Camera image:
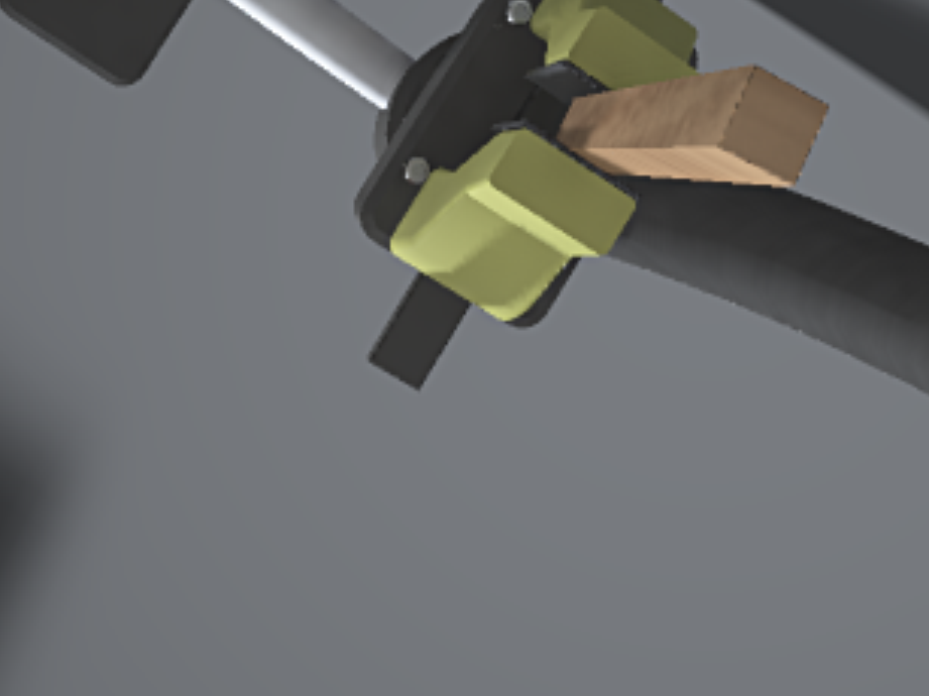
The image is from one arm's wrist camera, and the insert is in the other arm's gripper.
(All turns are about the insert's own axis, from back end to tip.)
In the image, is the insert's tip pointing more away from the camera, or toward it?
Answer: Toward
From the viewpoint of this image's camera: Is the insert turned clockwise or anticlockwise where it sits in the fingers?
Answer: Anticlockwise
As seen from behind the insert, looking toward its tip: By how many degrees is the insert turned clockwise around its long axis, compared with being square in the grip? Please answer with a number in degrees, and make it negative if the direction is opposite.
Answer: 7
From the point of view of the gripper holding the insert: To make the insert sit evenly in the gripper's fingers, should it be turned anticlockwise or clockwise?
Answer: Anticlockwise
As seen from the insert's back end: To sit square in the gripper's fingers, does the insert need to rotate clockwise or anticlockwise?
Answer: Anticlockwise
